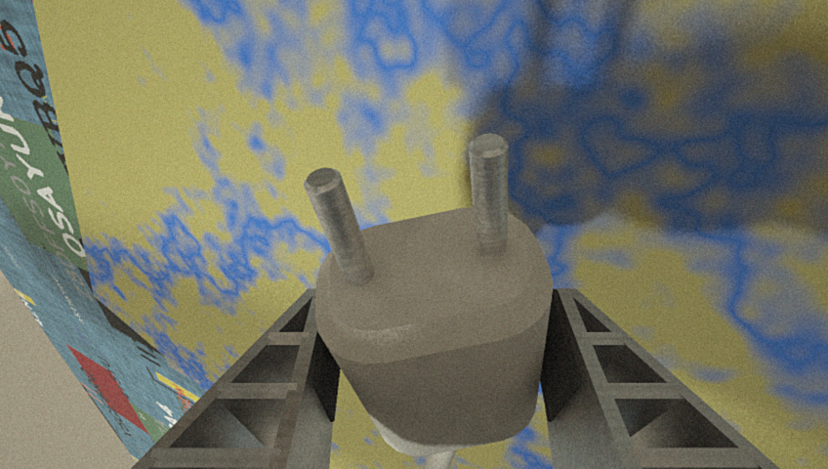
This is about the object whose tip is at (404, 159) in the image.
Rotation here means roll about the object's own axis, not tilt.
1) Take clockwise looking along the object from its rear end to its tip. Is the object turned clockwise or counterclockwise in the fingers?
clockwise
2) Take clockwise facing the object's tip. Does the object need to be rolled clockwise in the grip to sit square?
yes
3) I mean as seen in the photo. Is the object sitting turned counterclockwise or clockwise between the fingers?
counterclockwise
